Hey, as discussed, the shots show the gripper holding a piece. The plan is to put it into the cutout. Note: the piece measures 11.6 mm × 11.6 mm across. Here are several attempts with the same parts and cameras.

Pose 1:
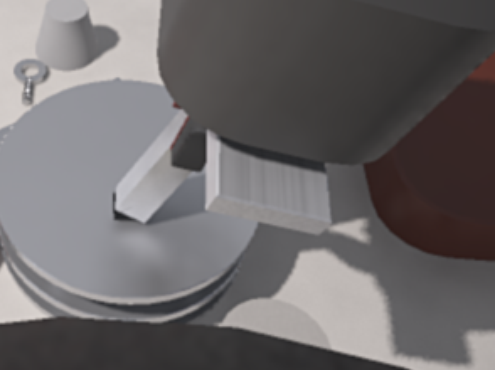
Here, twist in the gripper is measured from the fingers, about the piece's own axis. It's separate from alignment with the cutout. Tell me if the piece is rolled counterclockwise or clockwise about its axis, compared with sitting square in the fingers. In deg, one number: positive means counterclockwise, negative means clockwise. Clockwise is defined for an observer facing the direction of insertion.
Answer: -4.7

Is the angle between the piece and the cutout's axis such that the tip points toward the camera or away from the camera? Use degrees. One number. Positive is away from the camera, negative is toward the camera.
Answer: -13.4

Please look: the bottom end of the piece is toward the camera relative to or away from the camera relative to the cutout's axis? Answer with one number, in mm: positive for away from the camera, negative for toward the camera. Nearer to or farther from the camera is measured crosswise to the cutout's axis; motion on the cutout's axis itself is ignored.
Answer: -1.7
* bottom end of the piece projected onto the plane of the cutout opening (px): (129, 210)

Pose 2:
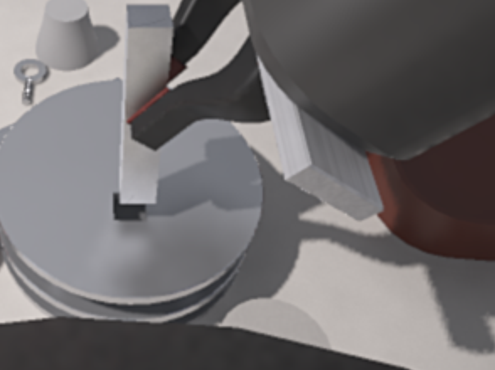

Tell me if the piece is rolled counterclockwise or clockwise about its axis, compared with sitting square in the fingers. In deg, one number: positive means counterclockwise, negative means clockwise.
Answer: 0.1

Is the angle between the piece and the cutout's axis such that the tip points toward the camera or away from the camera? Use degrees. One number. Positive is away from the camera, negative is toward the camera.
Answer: -7.3
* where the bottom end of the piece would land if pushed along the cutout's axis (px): (134, 207)

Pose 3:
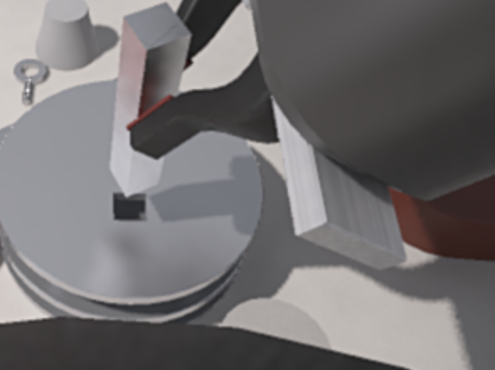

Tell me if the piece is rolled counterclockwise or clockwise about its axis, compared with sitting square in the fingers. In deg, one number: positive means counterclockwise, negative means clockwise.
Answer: 26.0

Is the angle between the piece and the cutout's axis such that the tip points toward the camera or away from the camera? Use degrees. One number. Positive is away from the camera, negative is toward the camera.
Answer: 5.7

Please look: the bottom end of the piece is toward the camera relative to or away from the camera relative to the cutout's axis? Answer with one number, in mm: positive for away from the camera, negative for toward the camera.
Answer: -2.7
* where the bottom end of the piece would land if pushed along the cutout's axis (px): (129, 213)

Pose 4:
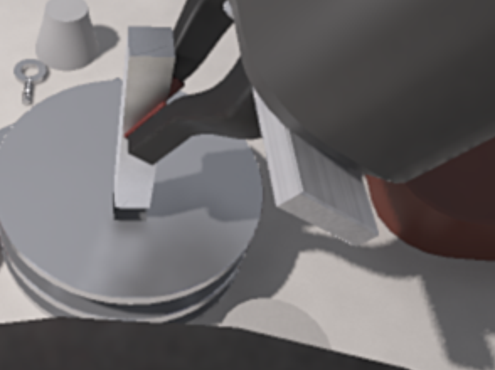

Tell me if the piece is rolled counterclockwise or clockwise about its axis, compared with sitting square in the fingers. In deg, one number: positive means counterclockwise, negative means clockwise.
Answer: 0.0

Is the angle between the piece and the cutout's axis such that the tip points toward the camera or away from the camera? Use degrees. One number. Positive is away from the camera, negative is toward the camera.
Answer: 0.0

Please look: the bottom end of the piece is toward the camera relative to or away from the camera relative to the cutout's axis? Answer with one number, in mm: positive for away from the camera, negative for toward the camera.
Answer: 0.0
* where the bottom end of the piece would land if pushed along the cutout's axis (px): (130, 206)

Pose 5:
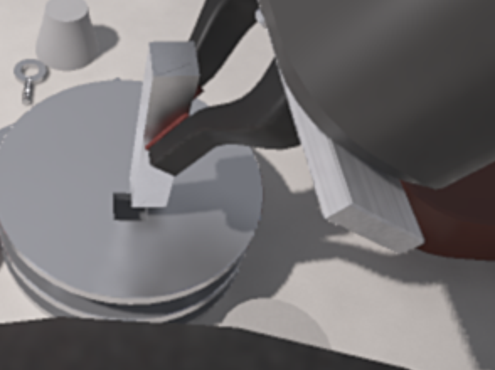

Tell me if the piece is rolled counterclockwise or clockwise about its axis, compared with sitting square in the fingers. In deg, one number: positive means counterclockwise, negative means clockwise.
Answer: 0.0

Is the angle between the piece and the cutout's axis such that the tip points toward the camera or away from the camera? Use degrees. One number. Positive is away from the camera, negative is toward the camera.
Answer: 5.5

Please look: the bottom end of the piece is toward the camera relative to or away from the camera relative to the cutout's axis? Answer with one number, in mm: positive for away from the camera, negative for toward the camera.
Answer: 1.9
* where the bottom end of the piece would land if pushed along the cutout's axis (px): (145, 204)

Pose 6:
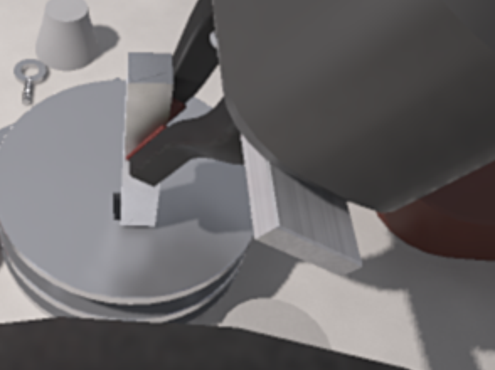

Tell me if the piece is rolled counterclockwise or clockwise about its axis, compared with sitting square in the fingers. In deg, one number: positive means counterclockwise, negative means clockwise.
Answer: 0.0

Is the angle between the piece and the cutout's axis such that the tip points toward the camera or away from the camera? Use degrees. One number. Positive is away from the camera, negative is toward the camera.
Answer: 0.3

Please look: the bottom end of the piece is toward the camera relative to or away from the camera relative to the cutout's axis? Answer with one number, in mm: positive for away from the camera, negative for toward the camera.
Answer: -2.9
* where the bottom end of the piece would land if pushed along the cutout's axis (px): (137, 214)

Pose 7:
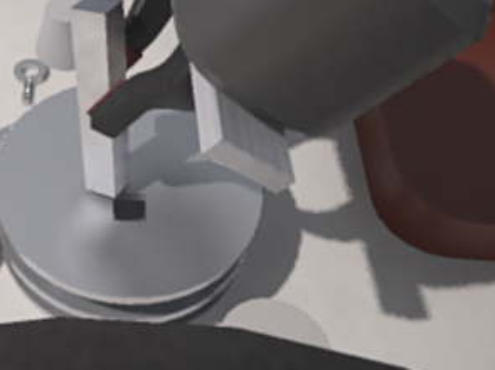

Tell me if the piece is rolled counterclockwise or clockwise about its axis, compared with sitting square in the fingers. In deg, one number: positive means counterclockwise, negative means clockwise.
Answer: -28.4

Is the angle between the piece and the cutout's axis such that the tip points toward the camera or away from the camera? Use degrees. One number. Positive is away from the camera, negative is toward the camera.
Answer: -14.4

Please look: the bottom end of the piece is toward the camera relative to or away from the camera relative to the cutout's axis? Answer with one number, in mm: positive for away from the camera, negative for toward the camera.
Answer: 7.4
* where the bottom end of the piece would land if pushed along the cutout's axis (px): (107, 187)

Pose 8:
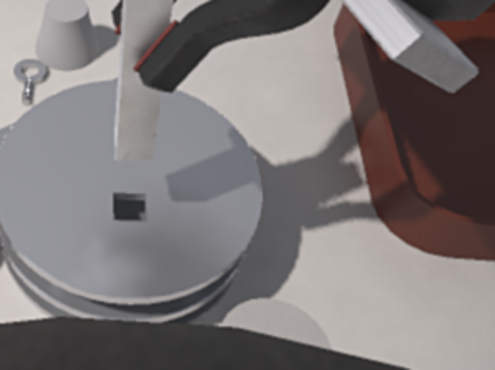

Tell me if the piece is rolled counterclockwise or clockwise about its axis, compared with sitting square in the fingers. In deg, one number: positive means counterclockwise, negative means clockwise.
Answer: -16.8

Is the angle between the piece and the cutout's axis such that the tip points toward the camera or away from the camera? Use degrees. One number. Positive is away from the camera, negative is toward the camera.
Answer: -7.9

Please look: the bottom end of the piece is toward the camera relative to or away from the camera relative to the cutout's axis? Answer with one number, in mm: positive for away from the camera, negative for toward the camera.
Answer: 1.7
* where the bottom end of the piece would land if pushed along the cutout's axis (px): (126, 202)
